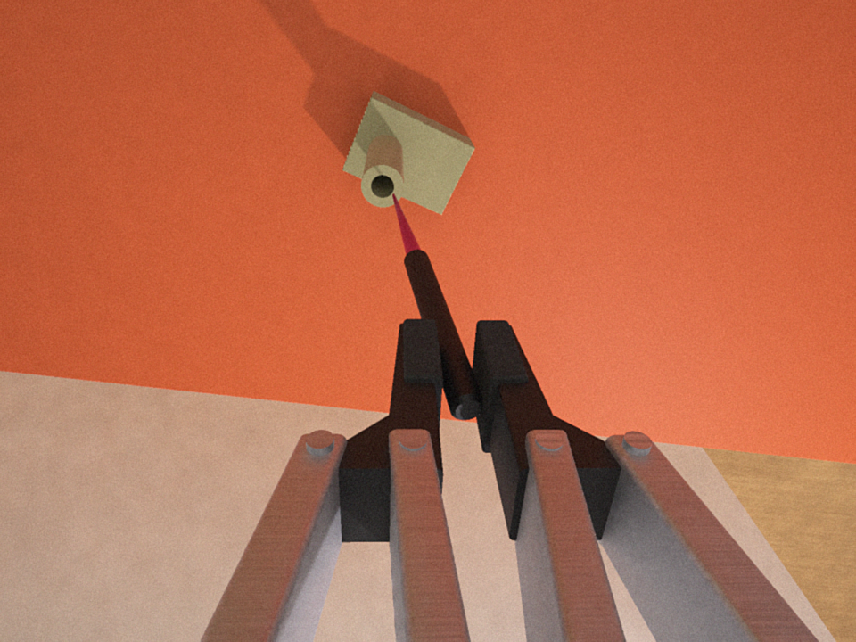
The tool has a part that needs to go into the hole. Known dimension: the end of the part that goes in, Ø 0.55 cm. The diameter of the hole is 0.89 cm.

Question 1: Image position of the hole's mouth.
(382, 186)
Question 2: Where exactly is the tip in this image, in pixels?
(393, 195)
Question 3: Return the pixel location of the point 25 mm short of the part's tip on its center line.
(403, 224)
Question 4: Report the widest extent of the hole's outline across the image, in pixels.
23 px
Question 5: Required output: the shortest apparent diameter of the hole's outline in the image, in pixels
23 px
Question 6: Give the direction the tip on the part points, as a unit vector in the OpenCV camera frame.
[-0.19, -0.58, 0.79]
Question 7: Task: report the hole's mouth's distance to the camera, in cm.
22.1 cm
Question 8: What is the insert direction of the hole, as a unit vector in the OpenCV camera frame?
[-0.05, -0.49, 0.87]
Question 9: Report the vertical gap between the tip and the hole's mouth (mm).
4.3 mm
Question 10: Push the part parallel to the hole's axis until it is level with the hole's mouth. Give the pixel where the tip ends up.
(393, 191)
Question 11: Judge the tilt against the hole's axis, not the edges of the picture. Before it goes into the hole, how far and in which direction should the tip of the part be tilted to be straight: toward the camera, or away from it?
5.9° away from the camera
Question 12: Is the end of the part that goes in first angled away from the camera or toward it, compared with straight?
toward
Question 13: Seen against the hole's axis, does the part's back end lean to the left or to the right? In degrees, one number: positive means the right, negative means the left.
+8.8
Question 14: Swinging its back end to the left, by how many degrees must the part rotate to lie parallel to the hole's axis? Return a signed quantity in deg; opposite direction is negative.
+8.8
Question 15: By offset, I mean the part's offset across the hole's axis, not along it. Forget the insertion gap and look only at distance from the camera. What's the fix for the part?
Move it toward the camera.
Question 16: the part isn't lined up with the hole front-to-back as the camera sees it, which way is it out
back, away from the camera
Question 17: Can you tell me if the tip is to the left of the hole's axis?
no
